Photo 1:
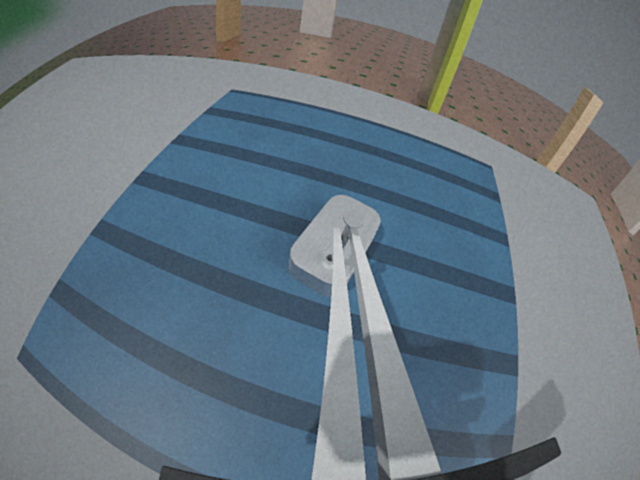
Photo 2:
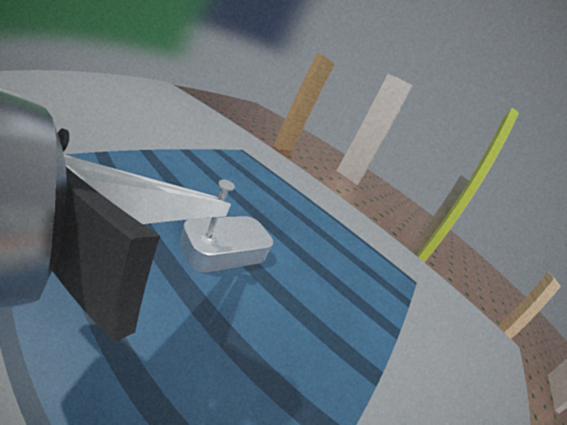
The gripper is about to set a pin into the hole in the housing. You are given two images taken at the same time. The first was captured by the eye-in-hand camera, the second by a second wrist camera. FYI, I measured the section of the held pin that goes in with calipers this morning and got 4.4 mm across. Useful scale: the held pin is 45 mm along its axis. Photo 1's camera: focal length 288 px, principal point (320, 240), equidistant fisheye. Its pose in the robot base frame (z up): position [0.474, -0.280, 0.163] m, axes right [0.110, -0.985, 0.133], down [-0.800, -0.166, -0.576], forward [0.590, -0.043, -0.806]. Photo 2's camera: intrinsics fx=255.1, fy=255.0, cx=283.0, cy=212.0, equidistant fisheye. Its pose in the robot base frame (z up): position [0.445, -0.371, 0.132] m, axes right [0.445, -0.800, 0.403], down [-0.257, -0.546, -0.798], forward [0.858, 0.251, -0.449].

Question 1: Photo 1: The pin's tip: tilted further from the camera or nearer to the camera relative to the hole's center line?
Further
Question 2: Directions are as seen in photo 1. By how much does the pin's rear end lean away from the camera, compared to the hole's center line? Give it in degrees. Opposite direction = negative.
-4
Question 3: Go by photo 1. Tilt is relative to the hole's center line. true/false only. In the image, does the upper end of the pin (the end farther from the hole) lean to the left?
false
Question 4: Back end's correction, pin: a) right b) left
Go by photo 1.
b
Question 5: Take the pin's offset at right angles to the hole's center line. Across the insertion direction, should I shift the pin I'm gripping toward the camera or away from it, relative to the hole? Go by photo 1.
I should shift it away from the camera.
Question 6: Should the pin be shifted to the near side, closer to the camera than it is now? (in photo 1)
No
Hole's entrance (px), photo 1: (330, 257)
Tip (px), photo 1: (333, 261)
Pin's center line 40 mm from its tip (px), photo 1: (351, 223)
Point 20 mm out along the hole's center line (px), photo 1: (336, 238)
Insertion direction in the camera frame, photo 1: [-0.13, 0.58, 0.81]
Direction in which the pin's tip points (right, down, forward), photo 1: [-0.17, 0.50, 0.85]
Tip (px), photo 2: (208, 237)
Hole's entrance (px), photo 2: (209, 234)
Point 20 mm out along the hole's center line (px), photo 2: (216, 211)
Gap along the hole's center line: 0.0002 m
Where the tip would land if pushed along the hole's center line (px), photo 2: (208, 237)
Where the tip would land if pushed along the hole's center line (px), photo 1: (332, 262)
